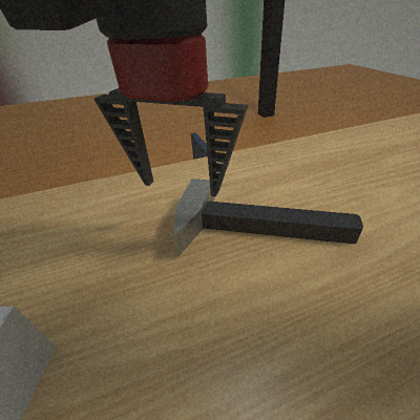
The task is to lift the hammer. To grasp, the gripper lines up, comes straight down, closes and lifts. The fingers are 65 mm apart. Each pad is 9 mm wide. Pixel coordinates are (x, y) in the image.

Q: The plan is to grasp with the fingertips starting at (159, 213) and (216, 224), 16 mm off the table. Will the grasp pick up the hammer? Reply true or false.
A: true
